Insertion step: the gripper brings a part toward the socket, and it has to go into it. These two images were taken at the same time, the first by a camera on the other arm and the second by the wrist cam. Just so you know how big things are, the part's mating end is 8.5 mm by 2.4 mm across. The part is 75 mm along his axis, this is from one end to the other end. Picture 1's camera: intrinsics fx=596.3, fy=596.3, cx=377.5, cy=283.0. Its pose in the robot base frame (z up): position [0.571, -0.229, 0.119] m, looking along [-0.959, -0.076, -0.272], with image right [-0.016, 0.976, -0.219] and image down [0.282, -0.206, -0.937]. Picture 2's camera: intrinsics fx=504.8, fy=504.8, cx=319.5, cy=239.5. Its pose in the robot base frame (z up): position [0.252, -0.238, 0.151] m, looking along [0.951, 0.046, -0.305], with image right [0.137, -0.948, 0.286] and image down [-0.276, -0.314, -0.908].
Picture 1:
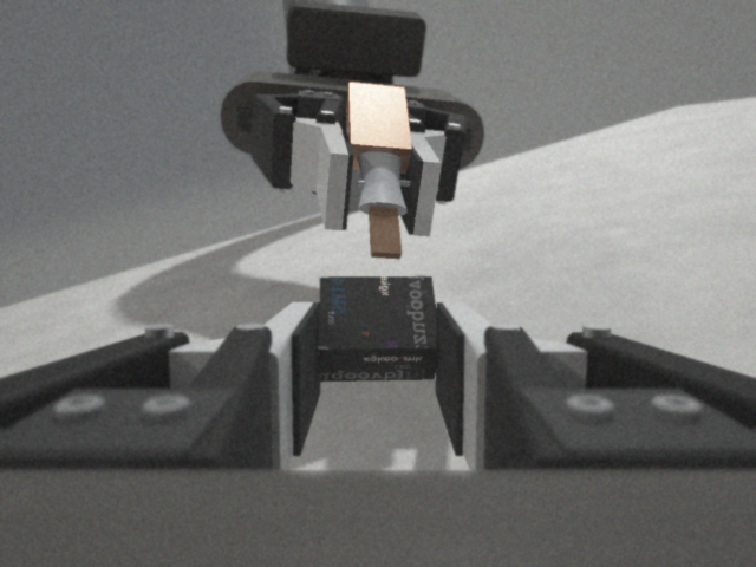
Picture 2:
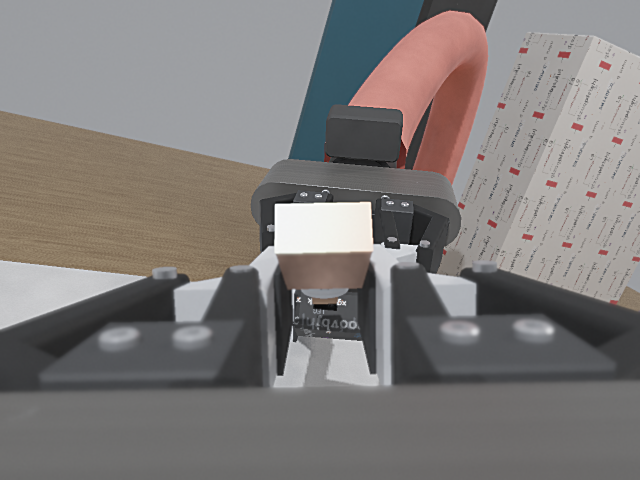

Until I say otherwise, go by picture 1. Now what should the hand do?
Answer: Turn the part 5.8° clockwise, as seen from its tail end. Then slide it straight in.

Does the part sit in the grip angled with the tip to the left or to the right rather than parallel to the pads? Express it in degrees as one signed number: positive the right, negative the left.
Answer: 0.0
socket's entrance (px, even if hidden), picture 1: [388, 288]
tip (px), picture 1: [386, 255]
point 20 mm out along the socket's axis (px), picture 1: [384, 233]
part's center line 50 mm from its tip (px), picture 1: [378, 141]
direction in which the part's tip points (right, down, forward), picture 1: [0.05, 0.78, -0.63]
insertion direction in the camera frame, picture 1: [0.05, 0.78, -0.63]
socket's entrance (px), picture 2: [325, 306]
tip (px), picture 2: [325, 300]
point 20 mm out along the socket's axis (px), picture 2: [325, 295]
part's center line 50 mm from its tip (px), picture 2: [324, 260]
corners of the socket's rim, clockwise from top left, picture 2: [313, 301], [337, 303], [337, 311], [312, 309]
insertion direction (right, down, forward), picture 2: [0.01, 0.31, 0.95]
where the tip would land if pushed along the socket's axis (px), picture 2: [325, 306]
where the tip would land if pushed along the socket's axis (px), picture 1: [388, 288]
